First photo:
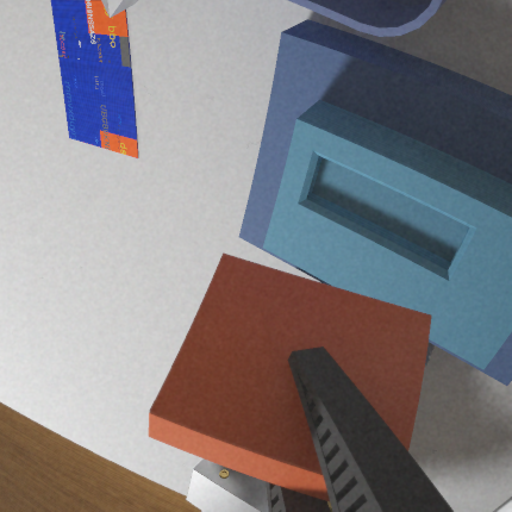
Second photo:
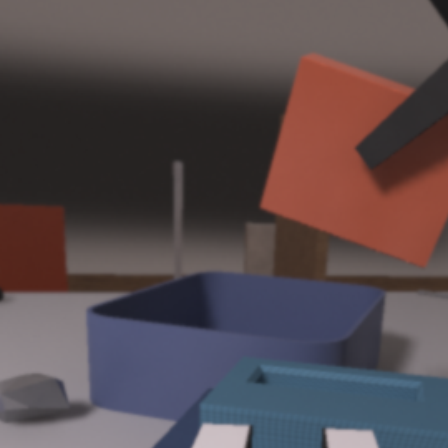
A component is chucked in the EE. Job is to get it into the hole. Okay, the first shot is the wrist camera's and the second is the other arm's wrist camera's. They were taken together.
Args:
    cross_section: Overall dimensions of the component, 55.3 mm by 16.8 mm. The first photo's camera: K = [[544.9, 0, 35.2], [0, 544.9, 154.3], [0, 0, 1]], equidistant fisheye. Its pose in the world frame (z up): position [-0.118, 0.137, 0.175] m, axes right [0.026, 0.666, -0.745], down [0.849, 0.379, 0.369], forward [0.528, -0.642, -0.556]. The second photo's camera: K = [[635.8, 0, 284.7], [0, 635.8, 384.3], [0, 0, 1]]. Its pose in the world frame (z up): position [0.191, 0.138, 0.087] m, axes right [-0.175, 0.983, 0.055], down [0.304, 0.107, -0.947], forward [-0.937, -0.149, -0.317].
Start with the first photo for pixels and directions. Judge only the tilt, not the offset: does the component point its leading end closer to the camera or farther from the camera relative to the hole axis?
closer
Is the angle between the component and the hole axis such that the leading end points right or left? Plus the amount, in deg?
17 degrees left
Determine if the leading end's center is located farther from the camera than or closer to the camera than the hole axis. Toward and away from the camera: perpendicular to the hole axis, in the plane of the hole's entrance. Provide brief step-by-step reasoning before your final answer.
The first photo: leading end at (320, 302), hole at (383, 215)
The second photo: leading end at (345, 230), hole at (336, 382)
Let g be the gap along the axis, d the offset away from the first photo's camera, and s the offset to the right in the first photo
s ≈ -1.5 mm
In the first photo it looks 26.5 mm out along the axis: 0.53 g + 0.85 d + 0.01 s = 26.5
In the second photo it looks 49.5 mm out along the axis: 0.95 g - 0.3 d - 0.07 s = 49.5
Solving: g = 51.7 mm, d = -1.0 mm
Final answer: closer
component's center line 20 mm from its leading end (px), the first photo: (300, 371)
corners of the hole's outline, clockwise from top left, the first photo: (316, 158), (468, 230), (446, 273), (304, 201)
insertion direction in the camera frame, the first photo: [0.75, -0.37, 0.56]
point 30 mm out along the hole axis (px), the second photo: (343, 297)
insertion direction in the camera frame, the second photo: [-0.05, 0.95, 0.32]
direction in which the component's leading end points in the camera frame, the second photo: [-0.28, 0.79, 0.54]
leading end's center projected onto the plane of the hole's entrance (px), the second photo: (333, 380)
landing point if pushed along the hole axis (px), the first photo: (381, 210)
